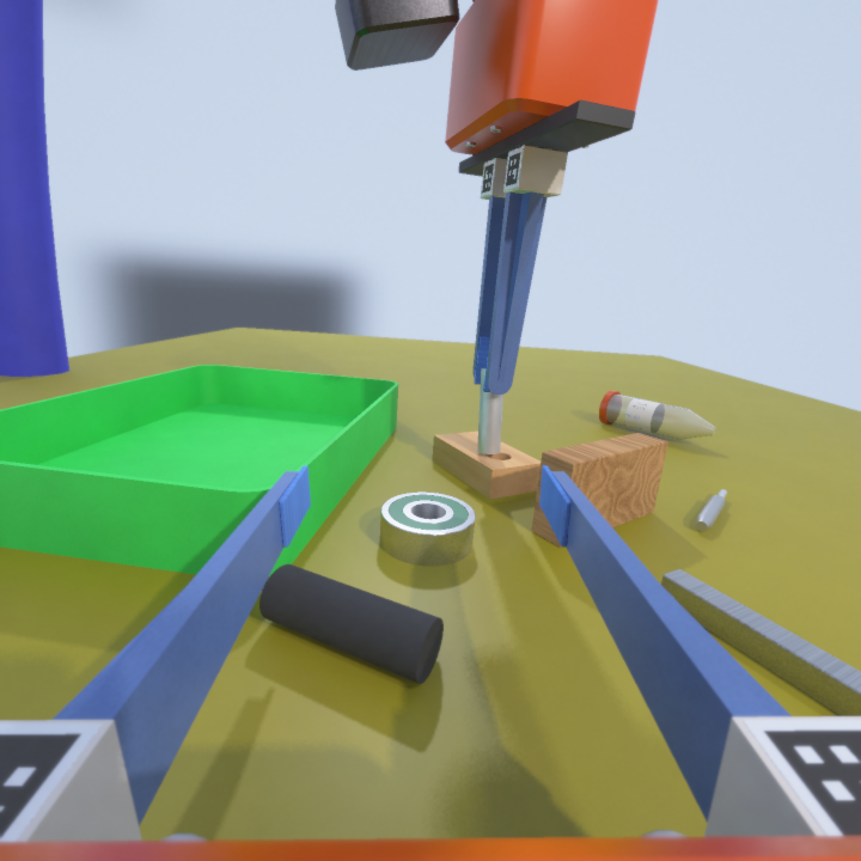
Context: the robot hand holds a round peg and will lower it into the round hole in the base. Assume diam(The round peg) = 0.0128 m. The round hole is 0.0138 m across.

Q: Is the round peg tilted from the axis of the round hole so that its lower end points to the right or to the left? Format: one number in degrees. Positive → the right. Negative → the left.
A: +3.0

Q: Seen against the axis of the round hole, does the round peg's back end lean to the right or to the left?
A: left

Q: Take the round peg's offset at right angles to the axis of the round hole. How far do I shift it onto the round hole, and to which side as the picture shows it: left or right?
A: 5.8 mm to the right

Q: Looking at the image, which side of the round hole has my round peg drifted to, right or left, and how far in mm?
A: Left, 5.8 mm

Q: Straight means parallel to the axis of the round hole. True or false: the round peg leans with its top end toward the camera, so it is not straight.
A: False

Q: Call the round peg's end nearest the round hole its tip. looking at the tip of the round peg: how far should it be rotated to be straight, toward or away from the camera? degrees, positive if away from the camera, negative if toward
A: +4.9°

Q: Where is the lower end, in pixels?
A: [488, 451]

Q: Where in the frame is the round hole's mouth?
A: [498, 455]

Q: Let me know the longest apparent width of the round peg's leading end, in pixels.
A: 23 px

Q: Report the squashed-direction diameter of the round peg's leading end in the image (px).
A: 5 px

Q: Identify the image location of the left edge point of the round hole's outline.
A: [486, 454]

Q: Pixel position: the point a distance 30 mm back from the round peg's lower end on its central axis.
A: [491, 398]

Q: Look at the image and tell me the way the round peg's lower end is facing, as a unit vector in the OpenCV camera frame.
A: [-0.03, 0.98, 0.19]

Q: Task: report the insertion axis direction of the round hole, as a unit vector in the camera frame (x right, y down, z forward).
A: [-0.07, 0.96, 0.28]

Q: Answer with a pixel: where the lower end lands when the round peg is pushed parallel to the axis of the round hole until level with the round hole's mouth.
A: [488, 455]

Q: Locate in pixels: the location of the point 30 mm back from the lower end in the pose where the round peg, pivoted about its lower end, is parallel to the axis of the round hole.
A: [494, 399]
